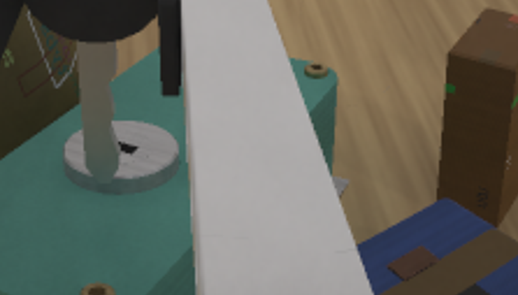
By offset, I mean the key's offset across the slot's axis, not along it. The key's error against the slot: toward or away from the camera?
Toward
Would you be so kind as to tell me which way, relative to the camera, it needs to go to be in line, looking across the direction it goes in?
Away from the camera
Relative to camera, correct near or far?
Far
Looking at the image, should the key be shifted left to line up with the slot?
No
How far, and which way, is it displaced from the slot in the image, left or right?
2.9 mm left
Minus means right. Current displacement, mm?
2.9 mm
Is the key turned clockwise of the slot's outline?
No.
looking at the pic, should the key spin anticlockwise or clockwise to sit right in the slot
clockwise
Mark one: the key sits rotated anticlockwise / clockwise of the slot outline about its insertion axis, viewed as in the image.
anticlockwise
